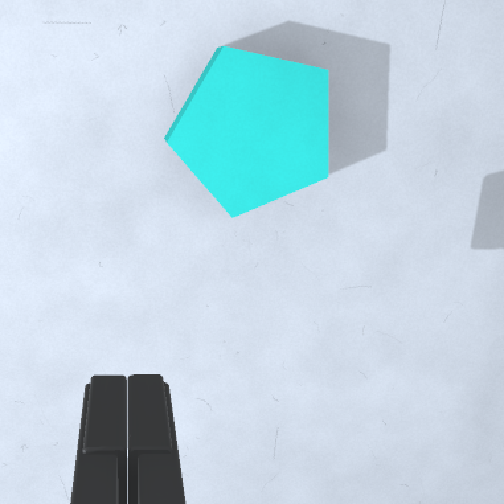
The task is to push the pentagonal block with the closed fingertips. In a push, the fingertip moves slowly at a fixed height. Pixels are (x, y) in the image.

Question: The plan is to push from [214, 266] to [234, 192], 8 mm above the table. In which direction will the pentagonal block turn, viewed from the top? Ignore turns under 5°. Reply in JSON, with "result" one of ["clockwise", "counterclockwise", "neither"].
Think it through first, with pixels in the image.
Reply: In the image, it goes mostly up.
The center of mass is at [251, 131].
The push's line passes through the center of mass.
Pushing up, through the center of mass, slides it with almost no turn.
Answer: {"result": "neither"}
